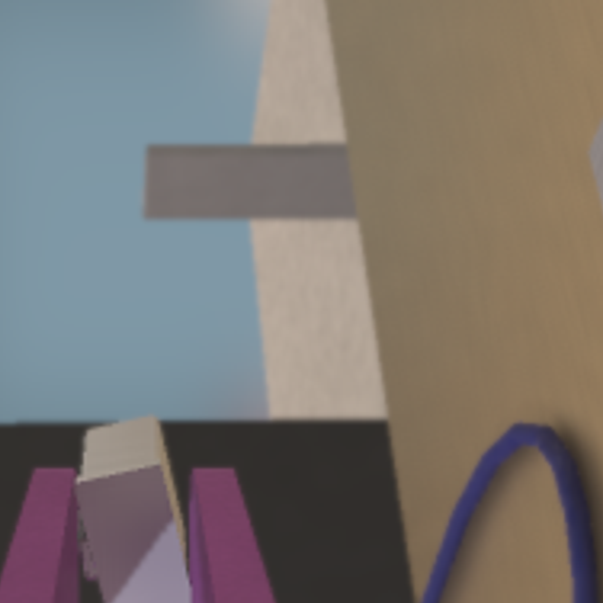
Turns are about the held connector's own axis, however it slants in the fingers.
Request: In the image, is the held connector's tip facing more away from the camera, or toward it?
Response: Away
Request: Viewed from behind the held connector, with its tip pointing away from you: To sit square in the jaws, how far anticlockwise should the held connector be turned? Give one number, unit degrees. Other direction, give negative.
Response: -13
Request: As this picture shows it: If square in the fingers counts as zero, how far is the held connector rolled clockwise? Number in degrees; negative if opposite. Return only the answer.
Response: -13
